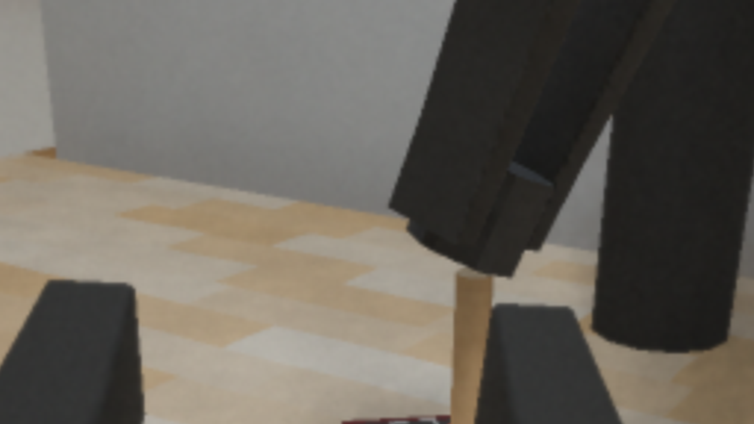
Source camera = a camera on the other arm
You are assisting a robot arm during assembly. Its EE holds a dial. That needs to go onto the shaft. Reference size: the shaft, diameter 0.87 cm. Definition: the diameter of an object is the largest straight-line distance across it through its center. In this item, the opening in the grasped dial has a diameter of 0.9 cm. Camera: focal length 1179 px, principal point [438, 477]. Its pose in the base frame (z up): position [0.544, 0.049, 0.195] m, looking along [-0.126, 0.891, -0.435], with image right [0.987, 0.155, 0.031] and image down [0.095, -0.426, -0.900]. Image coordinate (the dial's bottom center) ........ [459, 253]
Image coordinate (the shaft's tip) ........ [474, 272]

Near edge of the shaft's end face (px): [474, 278]
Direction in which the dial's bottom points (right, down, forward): [-0.39, 0.85, 0.34]
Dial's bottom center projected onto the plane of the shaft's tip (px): [458, 274]
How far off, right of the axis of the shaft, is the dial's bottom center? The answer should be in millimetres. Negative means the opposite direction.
-4
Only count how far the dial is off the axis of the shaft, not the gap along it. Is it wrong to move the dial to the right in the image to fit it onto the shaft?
No
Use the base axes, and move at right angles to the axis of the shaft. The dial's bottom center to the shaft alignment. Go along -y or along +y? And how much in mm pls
Unclear from this view: probably between 1 mm -y and 9 mm +y. I'd look again from closer, or from another side.
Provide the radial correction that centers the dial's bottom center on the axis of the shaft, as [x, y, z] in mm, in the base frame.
[3.4, 2.2, 0.0]
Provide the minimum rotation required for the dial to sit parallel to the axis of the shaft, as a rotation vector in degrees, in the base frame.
[7, -21, 0]
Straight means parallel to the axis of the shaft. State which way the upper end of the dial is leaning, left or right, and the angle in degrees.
Right, 21 degrees
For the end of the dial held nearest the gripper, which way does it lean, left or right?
right
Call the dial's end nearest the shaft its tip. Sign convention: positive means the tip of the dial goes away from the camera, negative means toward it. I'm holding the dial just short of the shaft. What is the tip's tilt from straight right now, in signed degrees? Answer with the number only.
-5
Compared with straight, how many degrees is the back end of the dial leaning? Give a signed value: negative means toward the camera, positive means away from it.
+5°
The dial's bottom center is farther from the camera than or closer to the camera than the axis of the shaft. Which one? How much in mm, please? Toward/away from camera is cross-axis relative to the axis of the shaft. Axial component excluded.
Unclear from this view: probably between 8 mm closer and 3 mm farther. A closer look or another angle would help.
